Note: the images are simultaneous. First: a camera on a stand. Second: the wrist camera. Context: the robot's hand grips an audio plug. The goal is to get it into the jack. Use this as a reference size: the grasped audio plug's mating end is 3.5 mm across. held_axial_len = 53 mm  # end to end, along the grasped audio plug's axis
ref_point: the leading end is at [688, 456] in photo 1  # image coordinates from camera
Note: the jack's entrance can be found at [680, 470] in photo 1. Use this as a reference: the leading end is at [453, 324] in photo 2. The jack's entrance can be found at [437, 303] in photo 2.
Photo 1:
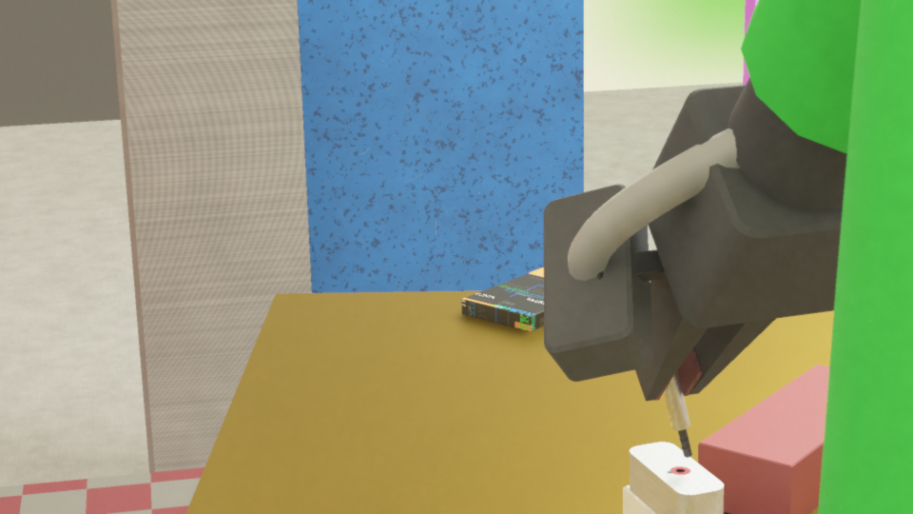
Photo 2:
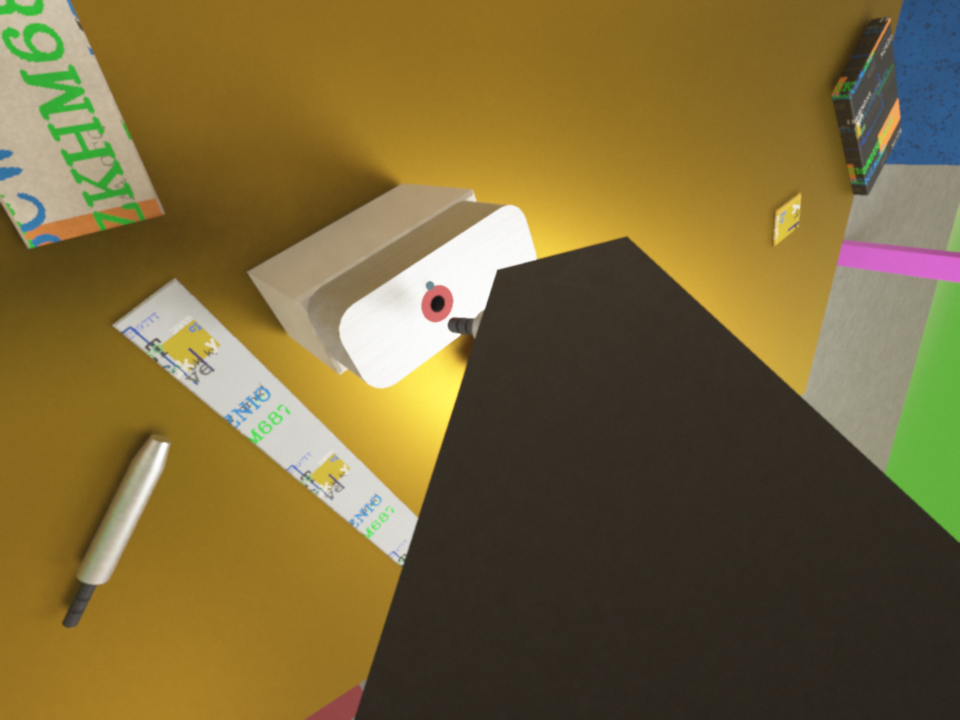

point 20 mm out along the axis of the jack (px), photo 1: [681, 424]
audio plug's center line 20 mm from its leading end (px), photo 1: [678, 412]
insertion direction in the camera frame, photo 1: [0.02, 0.96, 0.29]
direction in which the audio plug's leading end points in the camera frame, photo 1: [0.25, 0.90, 0.36]
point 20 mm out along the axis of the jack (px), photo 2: [496, 326]
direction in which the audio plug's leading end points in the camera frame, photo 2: [-0.52, -0.10, 0.85]
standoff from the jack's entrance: 7 mm
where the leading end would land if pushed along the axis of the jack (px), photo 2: [436, 317]
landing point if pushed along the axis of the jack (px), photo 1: [687, 471]
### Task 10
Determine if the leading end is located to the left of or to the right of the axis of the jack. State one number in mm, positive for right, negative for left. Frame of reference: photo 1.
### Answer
3
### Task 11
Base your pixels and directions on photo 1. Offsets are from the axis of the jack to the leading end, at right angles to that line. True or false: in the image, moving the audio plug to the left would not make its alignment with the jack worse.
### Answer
True
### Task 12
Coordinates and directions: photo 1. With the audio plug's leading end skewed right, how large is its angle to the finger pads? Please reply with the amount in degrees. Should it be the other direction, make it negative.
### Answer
14
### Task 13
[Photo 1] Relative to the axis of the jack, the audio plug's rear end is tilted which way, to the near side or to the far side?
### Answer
near side
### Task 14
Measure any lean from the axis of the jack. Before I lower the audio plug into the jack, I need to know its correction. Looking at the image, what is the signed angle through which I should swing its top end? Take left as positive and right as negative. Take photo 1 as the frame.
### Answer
-12°
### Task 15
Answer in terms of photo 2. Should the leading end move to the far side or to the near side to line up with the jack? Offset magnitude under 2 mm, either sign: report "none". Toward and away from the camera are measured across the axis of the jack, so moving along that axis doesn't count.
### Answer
none
